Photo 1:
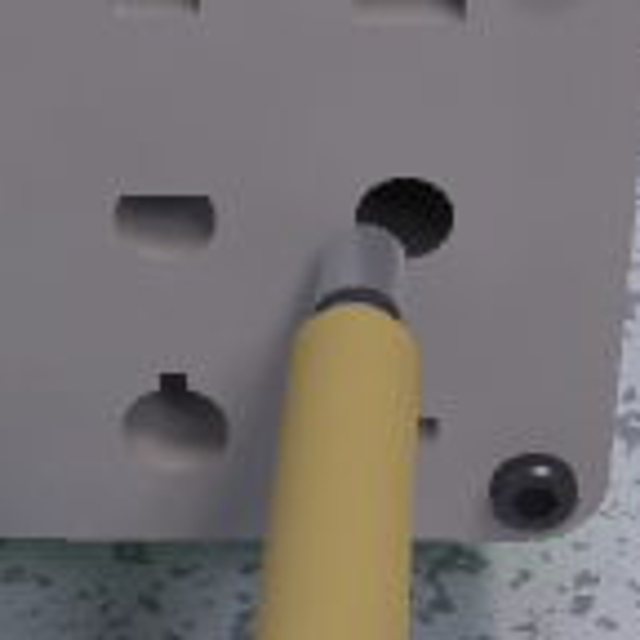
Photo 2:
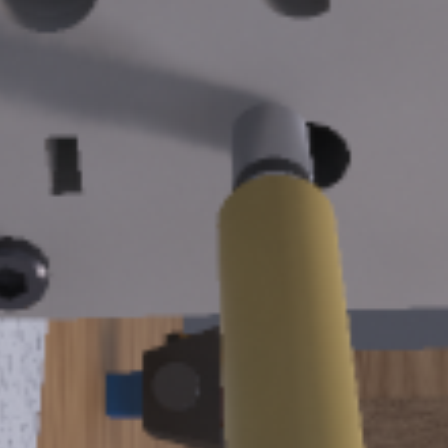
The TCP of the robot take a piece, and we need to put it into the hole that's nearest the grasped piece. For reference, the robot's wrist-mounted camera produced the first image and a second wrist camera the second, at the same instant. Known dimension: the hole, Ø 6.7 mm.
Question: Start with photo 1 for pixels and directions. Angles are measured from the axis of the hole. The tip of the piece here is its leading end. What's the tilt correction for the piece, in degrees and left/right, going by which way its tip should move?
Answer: 4° left
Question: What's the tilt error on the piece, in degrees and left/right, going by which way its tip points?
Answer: 4° right
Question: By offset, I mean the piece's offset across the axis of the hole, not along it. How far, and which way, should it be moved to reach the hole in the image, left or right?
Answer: 2.9 mm right
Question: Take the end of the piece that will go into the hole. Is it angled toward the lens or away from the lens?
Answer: Away from the lens
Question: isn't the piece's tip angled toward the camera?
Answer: no
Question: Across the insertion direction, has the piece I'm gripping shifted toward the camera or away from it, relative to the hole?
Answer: It has shifted away from the camera.
